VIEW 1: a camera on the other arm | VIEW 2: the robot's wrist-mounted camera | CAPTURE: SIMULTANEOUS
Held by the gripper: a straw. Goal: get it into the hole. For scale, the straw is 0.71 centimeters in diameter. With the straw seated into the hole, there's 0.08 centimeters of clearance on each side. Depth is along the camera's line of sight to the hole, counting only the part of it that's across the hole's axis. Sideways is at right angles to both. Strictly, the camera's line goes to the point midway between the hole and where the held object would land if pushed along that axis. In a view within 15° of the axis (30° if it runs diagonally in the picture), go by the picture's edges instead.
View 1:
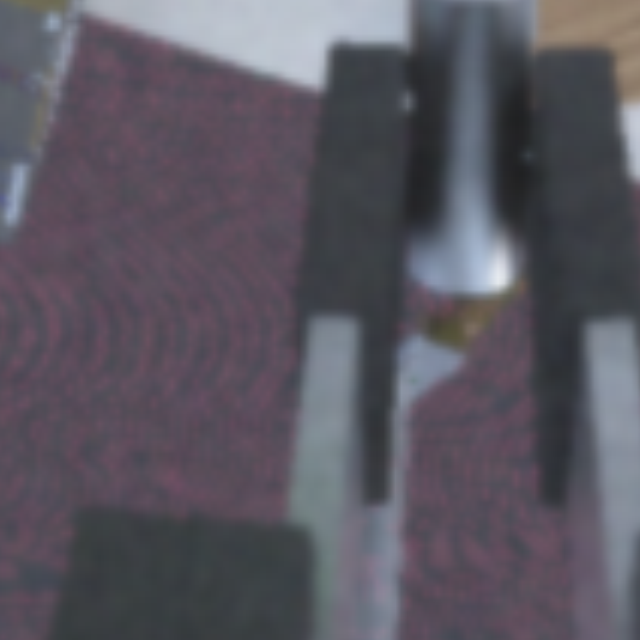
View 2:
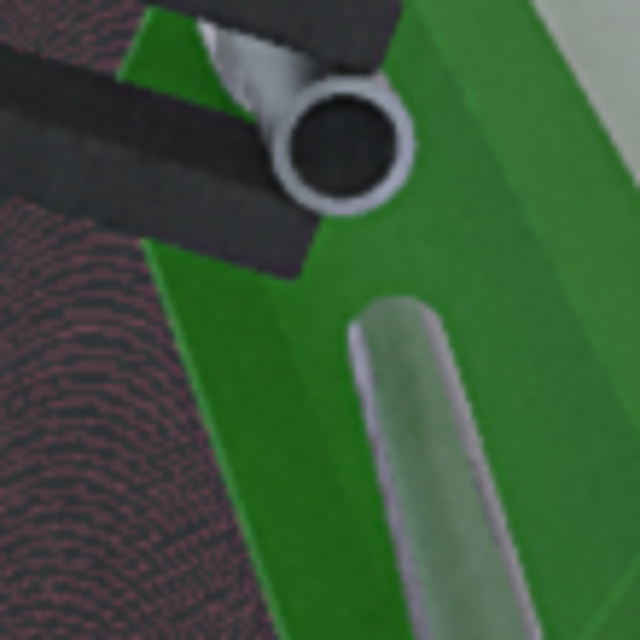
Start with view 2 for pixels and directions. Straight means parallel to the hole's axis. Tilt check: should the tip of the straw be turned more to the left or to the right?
left

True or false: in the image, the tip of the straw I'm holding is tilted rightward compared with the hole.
True

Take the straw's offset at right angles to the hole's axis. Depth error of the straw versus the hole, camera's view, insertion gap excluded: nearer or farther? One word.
farther

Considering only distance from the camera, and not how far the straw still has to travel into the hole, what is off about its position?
It is too far from the camera

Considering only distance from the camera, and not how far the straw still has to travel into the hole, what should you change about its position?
Move it closer to the camera
